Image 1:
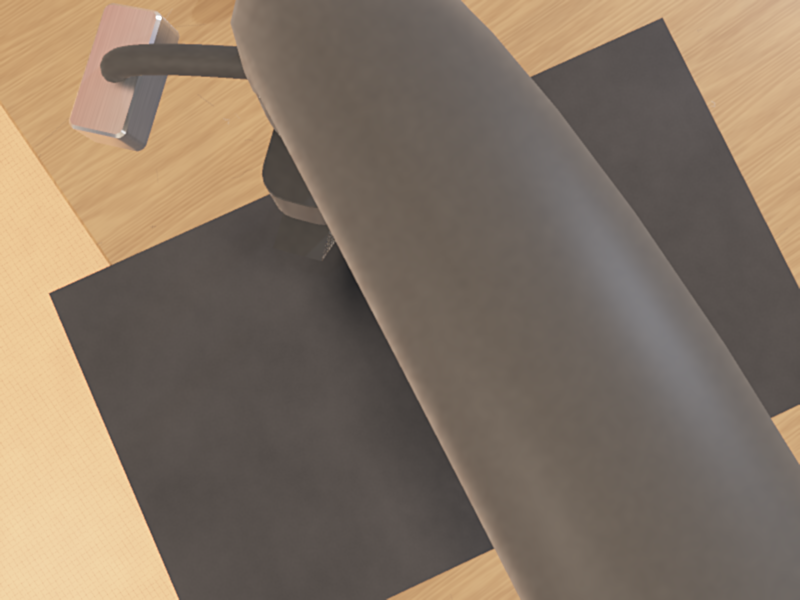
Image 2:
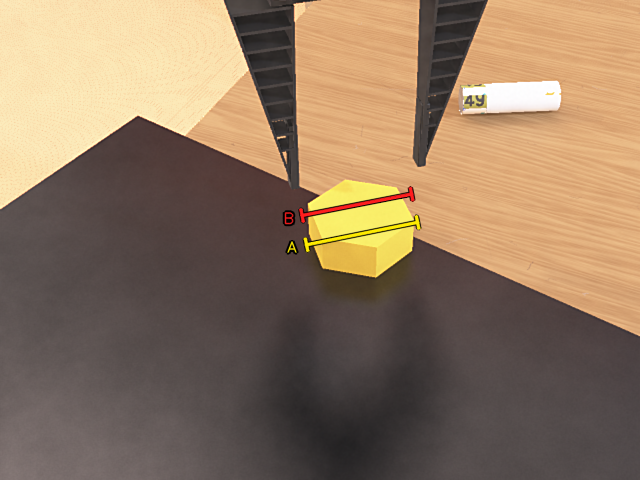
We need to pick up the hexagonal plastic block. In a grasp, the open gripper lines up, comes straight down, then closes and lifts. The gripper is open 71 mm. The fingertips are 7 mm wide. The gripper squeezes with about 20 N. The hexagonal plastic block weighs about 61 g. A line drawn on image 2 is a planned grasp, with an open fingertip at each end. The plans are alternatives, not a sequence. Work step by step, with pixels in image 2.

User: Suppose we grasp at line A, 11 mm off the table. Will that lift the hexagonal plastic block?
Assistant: Open fingertips: [306, 244] and [417, 222]
Way in: clear.
The fingers overlap it by 13 mm from their tips.
Width at the pads: 56 mm
Once gripped, the pads press on it head-on.
Weight: about 61 g
Center of mass: [360, 227], 5 mm horizontally from the middle of where it's gripped
The pads can hold that.
Answer: Yes.

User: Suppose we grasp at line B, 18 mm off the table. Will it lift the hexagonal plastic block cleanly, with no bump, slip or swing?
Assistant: Open fingertips: [302, 215] and [411, 194]
Way in: clear.
The fingers overlap it by 6 mm from their tips.
Width at the pads: 56 mm
Once gripped, the pads press on it head-on.
Weight: about 61 g
Center of mass: [360, 227], 14 mm horizontally from the middle of where it's gripped
The pads can hold that.
Answer: Yes.
